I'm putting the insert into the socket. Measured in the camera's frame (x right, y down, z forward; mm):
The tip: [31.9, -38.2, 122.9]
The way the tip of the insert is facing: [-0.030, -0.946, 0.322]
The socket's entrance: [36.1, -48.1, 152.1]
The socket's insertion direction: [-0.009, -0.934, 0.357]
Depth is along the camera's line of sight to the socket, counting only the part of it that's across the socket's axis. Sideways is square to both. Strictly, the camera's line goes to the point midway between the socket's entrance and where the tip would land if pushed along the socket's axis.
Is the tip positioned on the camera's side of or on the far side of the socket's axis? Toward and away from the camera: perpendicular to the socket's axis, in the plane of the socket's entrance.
Camera's side
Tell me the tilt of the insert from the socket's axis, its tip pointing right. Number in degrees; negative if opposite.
-0.6
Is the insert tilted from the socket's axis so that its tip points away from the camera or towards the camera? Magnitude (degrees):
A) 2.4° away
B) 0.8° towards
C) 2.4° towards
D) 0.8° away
C
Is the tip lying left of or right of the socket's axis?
Right
